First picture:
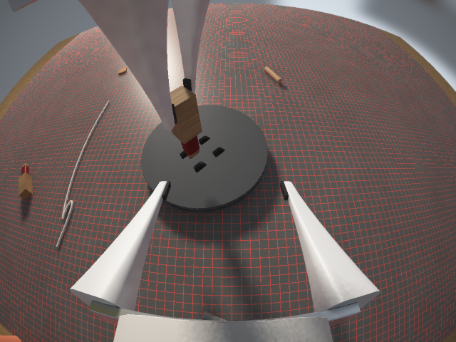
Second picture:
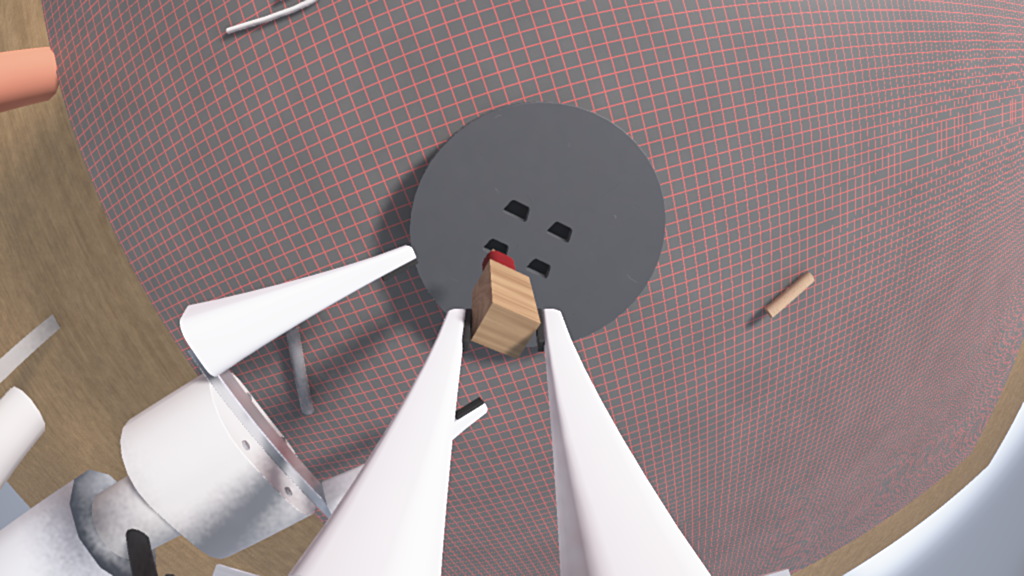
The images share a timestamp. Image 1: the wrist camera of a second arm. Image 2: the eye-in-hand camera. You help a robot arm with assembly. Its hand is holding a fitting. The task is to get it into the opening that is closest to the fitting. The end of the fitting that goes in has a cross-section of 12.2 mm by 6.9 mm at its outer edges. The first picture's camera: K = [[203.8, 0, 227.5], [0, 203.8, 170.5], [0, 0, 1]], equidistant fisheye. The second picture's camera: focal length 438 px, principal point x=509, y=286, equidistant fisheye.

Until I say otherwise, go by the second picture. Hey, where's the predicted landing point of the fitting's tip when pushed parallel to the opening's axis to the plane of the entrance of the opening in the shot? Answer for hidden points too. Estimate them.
x=495, y=242
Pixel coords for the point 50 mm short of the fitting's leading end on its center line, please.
x=502, y=305
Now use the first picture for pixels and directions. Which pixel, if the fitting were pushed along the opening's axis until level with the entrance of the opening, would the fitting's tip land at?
x=196, y=166
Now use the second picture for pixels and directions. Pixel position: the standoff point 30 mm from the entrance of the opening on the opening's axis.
x=499, y=271
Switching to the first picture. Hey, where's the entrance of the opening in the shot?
x=199, y=166
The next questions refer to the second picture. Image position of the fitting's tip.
x=497, y=257
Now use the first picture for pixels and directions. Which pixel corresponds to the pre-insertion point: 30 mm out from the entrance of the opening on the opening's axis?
x=194, y=148
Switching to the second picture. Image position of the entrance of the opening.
x=497, y=248
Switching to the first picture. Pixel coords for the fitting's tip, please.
x=193, y=154
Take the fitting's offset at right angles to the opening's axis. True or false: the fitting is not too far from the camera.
False
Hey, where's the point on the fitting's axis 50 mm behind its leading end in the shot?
x=182, y=115
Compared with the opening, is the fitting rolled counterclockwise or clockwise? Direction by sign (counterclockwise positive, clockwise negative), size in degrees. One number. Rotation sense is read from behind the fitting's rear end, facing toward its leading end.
0
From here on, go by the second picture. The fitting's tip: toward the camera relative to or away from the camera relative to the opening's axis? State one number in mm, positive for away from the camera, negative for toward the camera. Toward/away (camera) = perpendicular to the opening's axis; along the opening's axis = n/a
-3.3
